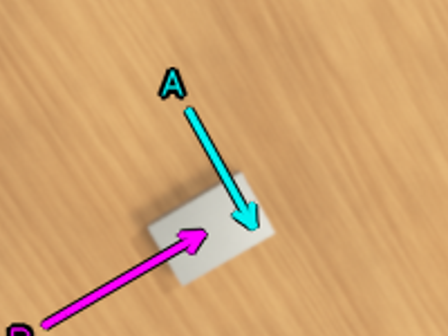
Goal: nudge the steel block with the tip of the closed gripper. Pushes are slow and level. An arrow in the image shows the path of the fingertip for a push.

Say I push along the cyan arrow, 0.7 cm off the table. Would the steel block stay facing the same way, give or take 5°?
No.
